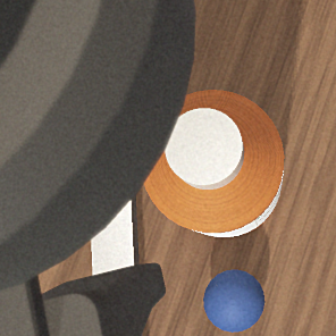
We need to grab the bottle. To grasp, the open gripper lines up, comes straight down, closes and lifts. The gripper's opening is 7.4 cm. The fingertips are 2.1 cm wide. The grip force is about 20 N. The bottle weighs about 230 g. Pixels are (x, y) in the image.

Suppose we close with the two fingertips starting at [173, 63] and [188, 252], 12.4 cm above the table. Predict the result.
It's held firmly, and lifts cleanly.
